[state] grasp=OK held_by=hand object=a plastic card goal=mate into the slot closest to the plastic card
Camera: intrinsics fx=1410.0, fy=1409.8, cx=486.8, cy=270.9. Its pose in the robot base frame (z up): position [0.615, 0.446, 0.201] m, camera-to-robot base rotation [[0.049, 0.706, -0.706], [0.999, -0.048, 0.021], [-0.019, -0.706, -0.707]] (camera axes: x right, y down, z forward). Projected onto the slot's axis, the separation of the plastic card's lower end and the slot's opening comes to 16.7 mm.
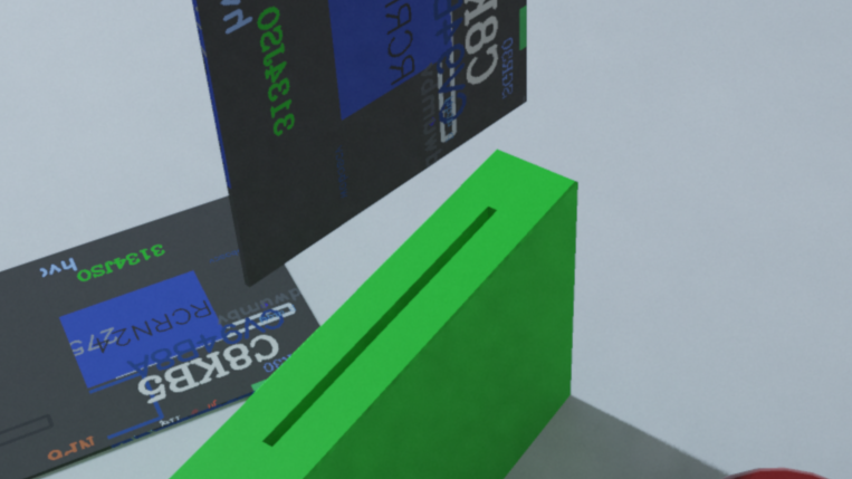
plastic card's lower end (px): (395, 187)
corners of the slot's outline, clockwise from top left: (486, 208), (495, 212), (275, 444), (264, 438)
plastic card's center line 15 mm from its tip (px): (388, 101)
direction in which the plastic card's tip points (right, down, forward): [0.02, 0.73, 0.69]
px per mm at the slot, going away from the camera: 5.0
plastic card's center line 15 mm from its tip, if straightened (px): (388, 103)
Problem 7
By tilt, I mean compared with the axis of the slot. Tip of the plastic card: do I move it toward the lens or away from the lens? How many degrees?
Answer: Away from the lens, 2°
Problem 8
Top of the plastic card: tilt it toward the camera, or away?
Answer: Toward
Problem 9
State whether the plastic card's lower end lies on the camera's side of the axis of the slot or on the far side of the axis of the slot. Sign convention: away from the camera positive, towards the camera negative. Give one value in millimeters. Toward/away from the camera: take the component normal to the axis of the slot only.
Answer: 9
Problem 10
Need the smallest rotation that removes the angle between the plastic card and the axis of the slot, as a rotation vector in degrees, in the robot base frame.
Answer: [0, 2, 0]
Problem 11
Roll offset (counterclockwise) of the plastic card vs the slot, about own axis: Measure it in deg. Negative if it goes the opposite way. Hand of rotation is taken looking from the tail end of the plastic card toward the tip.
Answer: -10
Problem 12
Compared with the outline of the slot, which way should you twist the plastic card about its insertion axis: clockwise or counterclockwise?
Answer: Twist it counterclockwise.
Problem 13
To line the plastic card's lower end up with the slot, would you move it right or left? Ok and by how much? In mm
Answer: left, 3 mm
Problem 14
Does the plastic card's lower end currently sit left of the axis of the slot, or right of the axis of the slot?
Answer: right
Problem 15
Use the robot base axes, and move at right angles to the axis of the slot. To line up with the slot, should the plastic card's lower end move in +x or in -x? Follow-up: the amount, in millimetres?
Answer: +x, 9 mm
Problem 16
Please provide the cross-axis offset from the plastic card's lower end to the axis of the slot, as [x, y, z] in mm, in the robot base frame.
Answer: [9.1, -2.1, 0.0]
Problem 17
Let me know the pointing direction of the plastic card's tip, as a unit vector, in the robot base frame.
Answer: [0.03, 0.00, -1.00]
